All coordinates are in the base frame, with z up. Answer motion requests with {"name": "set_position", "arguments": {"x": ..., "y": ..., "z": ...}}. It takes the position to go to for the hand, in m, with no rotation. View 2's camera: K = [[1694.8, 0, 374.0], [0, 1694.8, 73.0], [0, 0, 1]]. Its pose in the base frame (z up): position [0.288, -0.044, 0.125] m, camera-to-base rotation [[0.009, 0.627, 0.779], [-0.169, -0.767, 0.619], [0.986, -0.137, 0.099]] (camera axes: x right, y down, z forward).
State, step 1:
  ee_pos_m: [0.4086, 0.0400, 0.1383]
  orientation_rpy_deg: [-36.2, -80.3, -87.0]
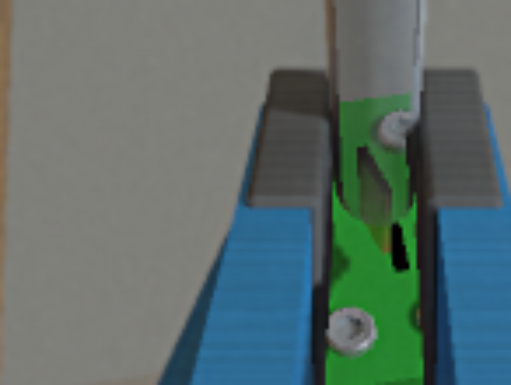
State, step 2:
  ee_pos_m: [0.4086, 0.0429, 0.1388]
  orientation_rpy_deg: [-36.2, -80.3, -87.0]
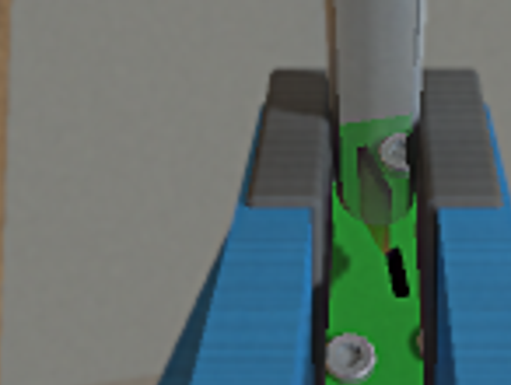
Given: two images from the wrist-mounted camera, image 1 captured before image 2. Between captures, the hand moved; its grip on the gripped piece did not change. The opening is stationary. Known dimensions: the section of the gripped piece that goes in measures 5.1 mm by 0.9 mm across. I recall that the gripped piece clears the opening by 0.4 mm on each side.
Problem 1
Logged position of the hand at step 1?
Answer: [0.4086, 0.0400, 0.1383]
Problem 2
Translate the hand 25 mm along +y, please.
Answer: {"name": "set_position", "arguments": {"x": 0.4086, "y": 0.0679, "z": 0.1388}}
